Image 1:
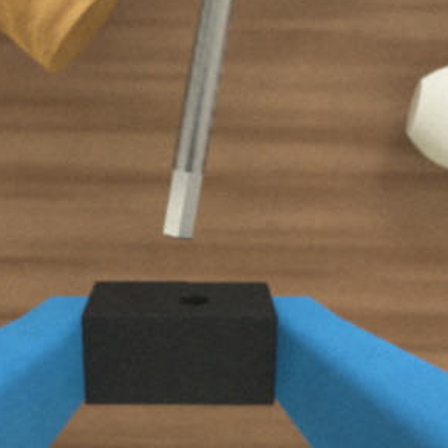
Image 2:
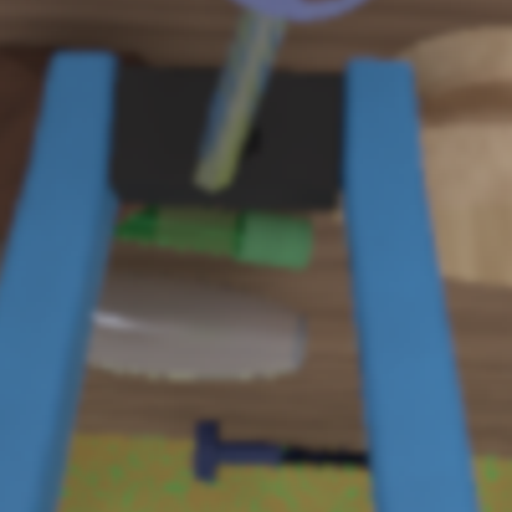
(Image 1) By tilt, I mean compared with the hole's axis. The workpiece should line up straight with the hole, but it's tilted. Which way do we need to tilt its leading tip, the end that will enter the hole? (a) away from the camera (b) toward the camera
a
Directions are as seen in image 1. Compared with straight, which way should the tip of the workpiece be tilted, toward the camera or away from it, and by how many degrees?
Away from the camera, 7°
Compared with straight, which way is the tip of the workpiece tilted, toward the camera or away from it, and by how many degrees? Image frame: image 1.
Toward the camera, 7°
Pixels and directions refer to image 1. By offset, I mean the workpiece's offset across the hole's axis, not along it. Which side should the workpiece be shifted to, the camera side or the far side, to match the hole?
The far side, 7.5 mm.
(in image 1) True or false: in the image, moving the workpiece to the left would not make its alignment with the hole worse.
False
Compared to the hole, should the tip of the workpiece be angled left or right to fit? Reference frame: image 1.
Right.
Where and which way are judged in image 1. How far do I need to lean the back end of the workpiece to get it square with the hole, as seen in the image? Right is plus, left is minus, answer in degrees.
-10°
